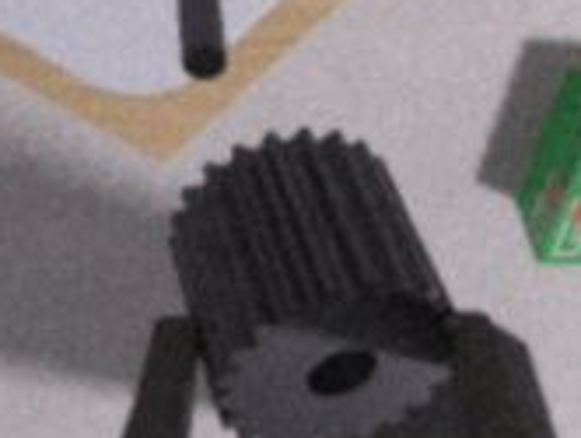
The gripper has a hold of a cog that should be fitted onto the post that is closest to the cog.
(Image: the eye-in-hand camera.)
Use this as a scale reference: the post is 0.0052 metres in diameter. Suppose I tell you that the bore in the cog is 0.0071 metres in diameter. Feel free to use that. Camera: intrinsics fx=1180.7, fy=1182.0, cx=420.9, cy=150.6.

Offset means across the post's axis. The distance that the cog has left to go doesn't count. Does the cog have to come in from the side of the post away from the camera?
Yes
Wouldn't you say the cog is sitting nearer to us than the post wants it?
No
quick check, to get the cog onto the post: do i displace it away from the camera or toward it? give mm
toward the camera, 6.4 mm
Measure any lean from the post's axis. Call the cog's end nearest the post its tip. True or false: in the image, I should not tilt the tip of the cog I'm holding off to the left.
True
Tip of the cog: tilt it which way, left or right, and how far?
9° to the right
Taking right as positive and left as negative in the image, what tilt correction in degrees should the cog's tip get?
9°
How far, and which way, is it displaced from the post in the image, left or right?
6.2 mm right
